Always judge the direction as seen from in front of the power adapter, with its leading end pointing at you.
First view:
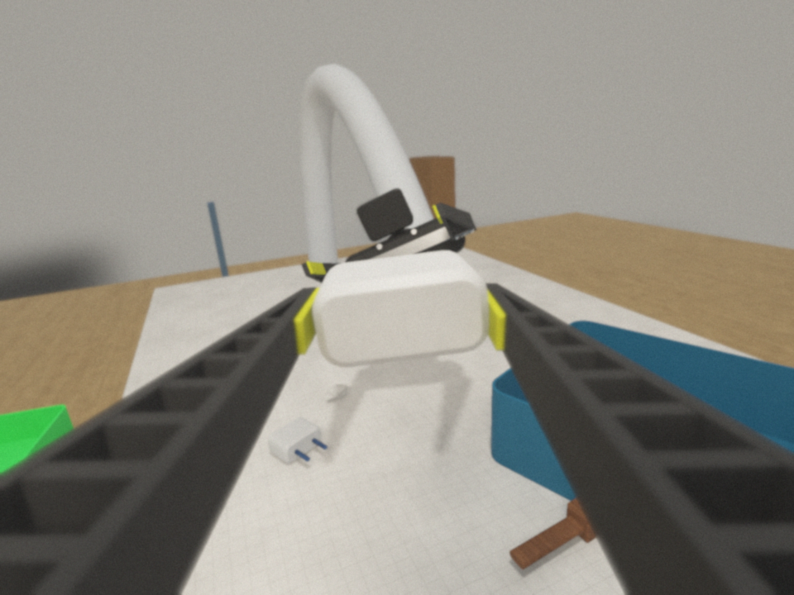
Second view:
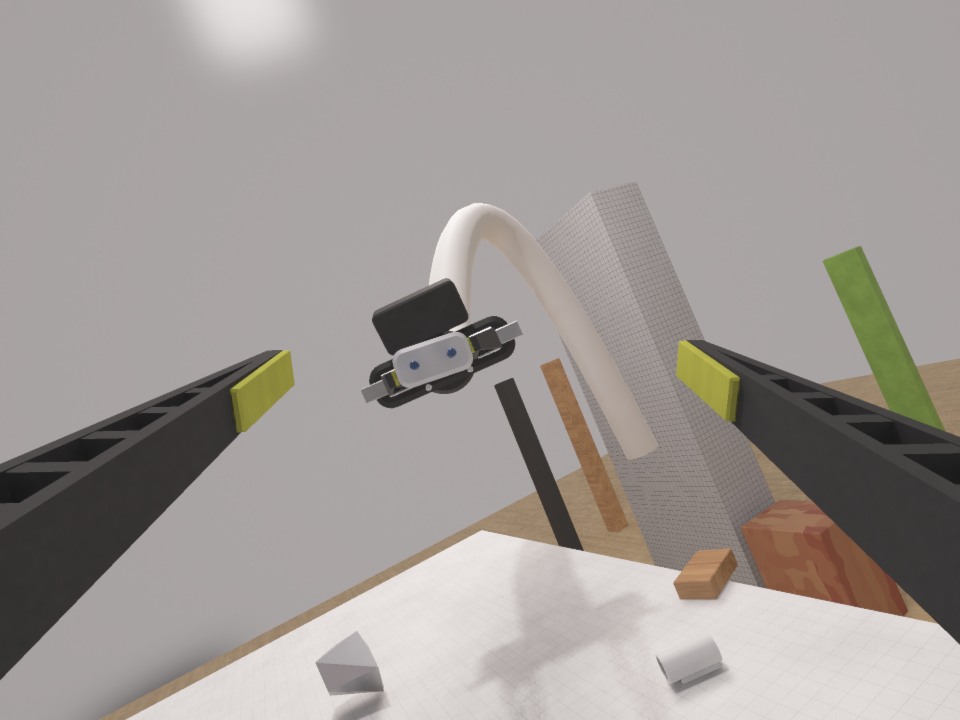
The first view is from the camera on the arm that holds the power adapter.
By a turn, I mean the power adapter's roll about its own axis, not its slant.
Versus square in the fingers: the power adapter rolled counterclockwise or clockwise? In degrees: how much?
5° clockwise
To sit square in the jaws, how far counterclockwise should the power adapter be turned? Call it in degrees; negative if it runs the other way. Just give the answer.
5
